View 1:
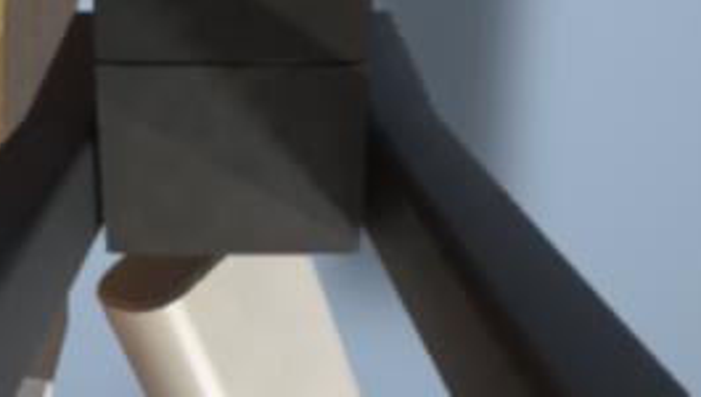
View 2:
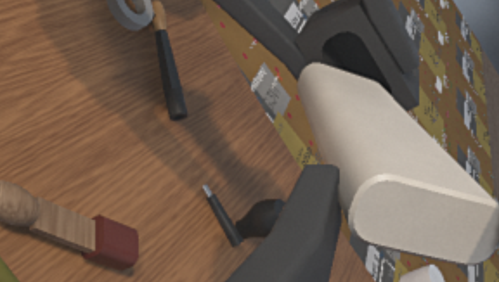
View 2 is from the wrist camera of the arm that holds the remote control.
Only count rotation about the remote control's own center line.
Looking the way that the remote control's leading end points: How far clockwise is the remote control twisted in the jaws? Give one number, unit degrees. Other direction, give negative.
20
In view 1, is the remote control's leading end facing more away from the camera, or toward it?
toward
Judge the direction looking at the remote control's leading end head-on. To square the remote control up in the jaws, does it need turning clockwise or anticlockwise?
clockwise
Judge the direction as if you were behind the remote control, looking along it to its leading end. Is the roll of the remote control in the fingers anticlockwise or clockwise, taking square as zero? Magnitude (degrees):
clockwise, 20°
